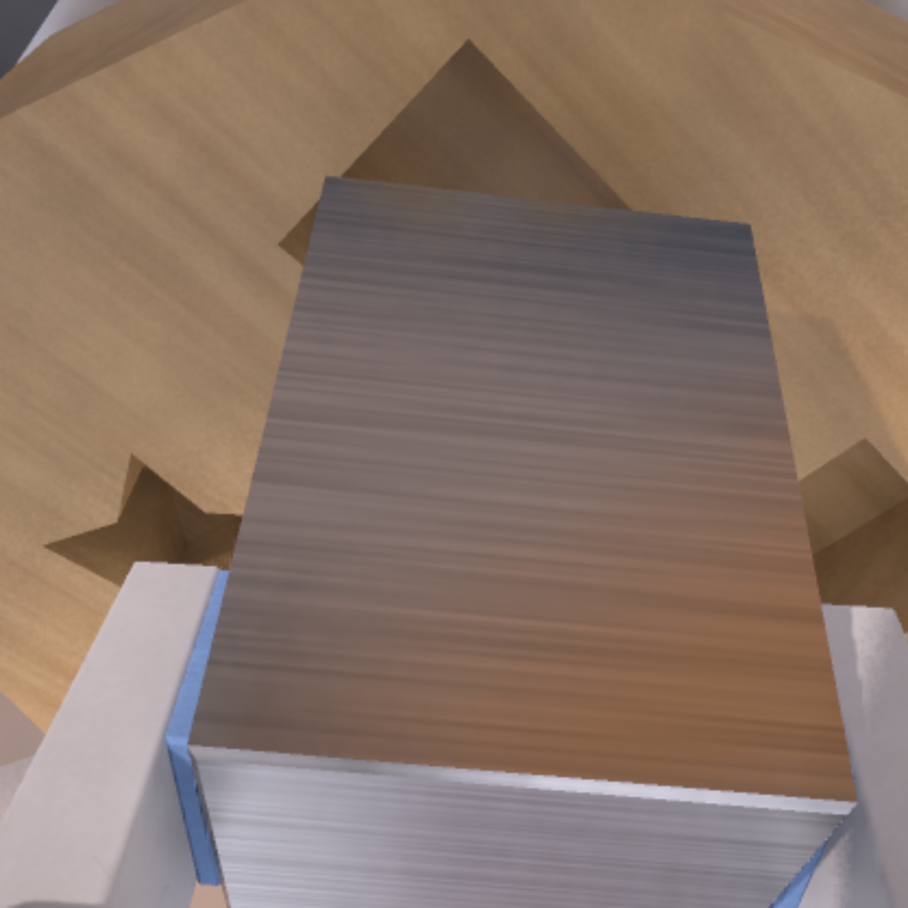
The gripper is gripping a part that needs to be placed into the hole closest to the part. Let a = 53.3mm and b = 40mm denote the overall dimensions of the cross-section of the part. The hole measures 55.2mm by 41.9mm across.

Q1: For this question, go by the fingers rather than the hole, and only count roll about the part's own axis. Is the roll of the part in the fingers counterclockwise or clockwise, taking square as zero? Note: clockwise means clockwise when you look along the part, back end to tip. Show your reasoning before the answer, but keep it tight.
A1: Across its tip, its midline runs from [334, 301] to [703, 341]
Square in the fingers, that would run from [334, 310] to [705, 333]
So it's rolled about 3° clockwise
Final answer: clockwise
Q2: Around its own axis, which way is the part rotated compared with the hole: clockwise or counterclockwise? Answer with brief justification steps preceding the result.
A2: Across its tip, its midline runs from [334, 301] to [703, 341]
Matched to the hole, that would run from [377, 205] to [639, 419]
So it's rolled about 39° counterclockwise
Final answer: counterclockwise
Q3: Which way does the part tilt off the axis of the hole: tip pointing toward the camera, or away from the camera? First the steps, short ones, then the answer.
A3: If it were straight, the part would be seen about 29° from end-on
It's seen about 39° from end-on
Its back end leans 39 - 29 = 10° away from the camera, so its tip points toward the camera
Final answer: toward
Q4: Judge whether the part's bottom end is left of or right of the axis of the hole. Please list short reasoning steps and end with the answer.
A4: Tip at [520, 322], hole at [502, 275]
Gap along the axis ≈ 18.9 mm
Pushed straight in, it lands at [521, 259]
Its miss has a component of 18.4 px right
Scale that way ≈ 6.52 px/mm
Offset = 18.4 / 6.52 = 2.8 mm
Final answer: right
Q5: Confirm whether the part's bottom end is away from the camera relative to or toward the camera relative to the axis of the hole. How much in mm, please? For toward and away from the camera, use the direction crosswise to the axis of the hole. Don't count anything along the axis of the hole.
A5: toward, 2.7 mm
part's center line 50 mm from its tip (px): [509, 615]
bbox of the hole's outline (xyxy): [277, 38, 722, 456]
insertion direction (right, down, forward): [0.04, -0.66, 0.75]
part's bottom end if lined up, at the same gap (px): [499, 338]
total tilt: 10°
